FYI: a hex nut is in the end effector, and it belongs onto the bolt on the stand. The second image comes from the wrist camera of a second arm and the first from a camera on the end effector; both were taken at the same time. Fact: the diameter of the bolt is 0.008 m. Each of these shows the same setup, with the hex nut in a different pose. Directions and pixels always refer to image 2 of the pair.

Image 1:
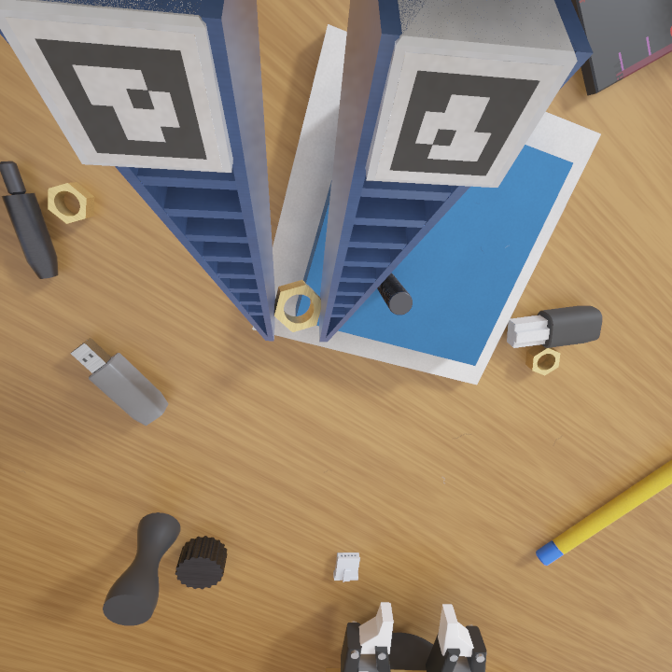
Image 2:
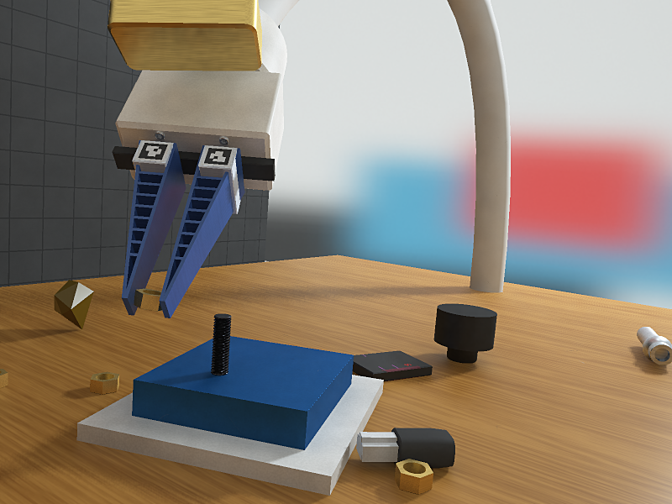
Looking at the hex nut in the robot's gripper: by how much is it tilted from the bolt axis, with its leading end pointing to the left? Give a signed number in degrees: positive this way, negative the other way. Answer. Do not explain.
8

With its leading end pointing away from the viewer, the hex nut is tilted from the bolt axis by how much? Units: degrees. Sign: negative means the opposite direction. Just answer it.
-1

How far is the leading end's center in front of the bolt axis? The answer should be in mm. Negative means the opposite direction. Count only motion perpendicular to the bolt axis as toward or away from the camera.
-8

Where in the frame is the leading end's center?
(149, 307)

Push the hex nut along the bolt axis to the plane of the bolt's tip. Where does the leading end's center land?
(149, 309)

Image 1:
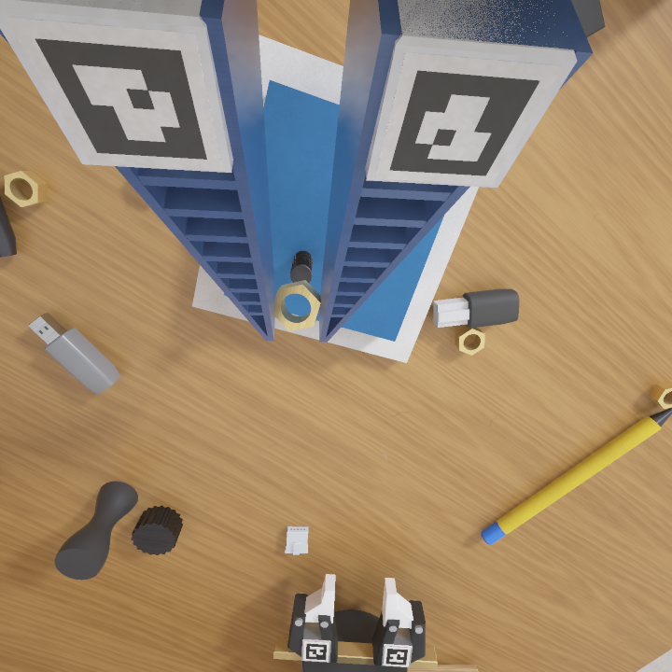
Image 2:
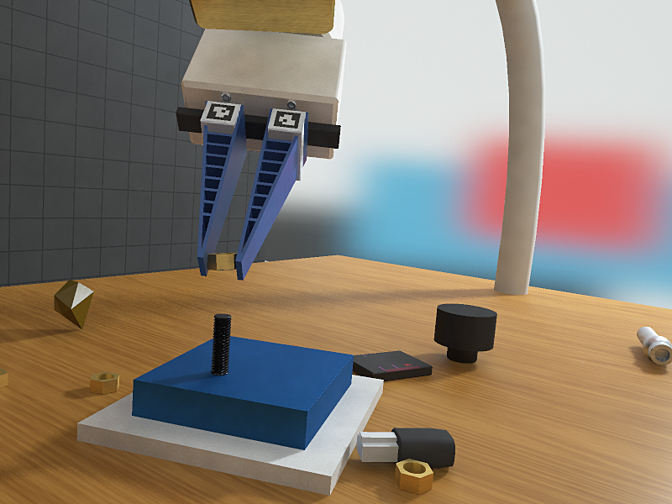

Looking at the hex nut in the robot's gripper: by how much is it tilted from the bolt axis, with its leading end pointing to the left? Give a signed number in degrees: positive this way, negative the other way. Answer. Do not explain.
-5

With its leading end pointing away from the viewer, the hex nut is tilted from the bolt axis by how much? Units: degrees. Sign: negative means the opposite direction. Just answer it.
-4

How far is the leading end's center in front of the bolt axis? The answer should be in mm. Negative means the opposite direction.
3

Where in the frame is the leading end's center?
(224, 269)

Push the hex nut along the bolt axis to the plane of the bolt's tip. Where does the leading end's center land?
(221, 317)

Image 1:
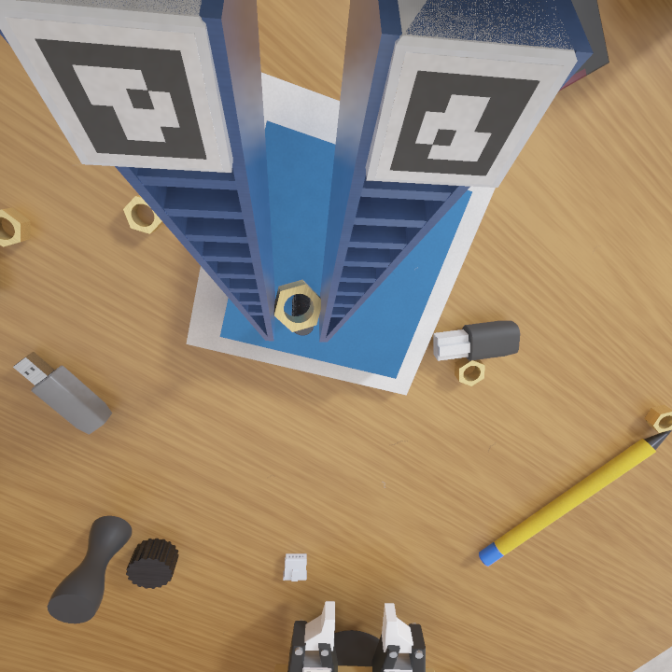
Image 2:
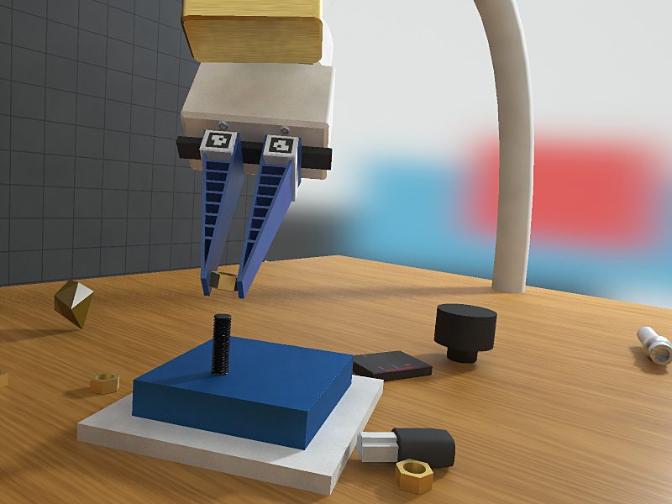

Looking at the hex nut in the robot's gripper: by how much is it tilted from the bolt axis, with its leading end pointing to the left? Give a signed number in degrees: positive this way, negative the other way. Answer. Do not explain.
8

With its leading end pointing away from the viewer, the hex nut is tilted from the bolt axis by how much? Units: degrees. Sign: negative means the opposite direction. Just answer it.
-2

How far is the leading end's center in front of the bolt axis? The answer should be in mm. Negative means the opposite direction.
-12

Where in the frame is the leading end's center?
(224, 288)

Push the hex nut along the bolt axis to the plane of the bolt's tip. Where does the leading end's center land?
(223, 309)

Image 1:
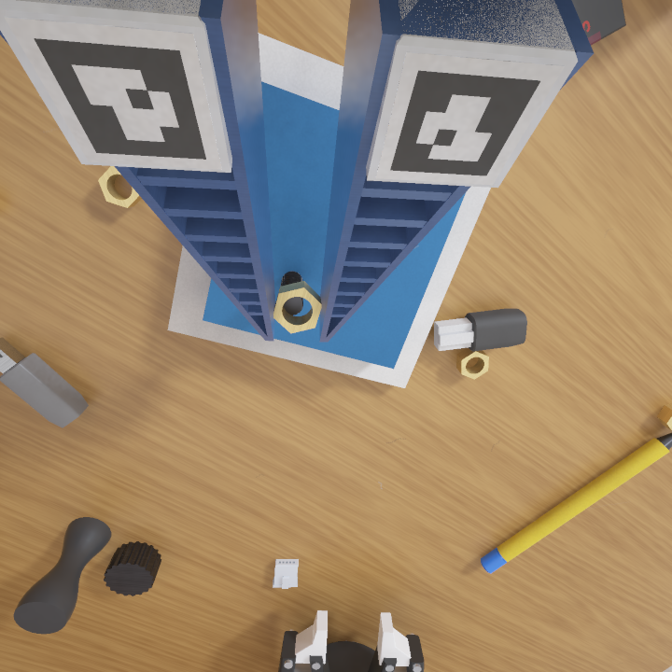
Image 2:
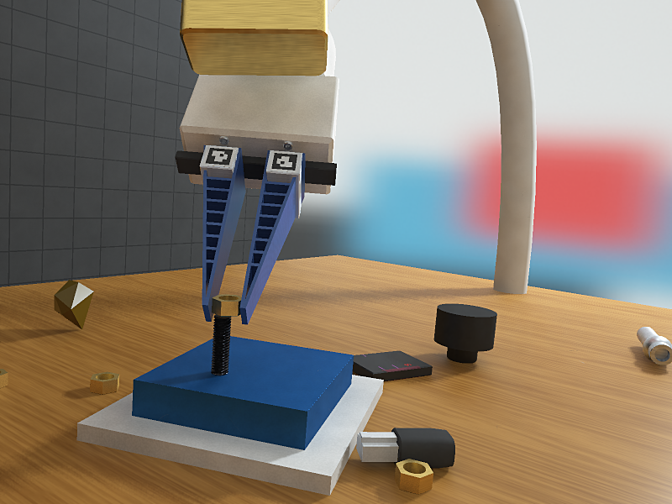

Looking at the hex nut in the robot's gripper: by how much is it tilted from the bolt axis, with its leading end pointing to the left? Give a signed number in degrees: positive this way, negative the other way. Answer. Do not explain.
-1

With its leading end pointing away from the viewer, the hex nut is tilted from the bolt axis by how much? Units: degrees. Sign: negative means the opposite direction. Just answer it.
2

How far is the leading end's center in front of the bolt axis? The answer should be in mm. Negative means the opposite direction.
0

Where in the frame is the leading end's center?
(228, 312)

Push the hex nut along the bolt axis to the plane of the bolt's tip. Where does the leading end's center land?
(227, 315)
